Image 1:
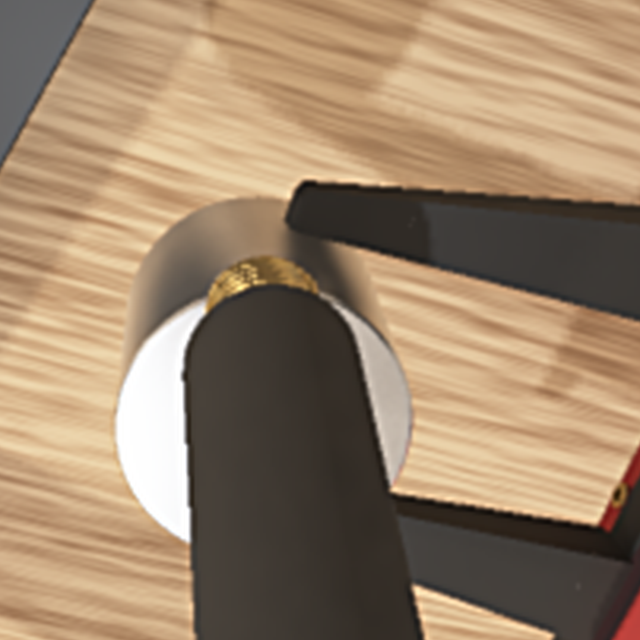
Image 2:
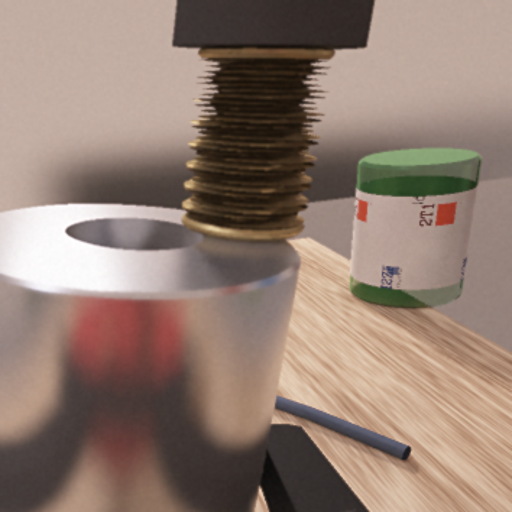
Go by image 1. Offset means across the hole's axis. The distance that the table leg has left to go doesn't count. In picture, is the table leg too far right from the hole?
Yes
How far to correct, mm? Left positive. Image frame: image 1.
3 mm
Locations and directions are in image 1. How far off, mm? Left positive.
-3 mm
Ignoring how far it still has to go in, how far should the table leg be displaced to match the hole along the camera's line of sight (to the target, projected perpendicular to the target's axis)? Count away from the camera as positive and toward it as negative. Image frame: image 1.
+14 mm
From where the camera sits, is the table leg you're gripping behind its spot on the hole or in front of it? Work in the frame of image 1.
In front
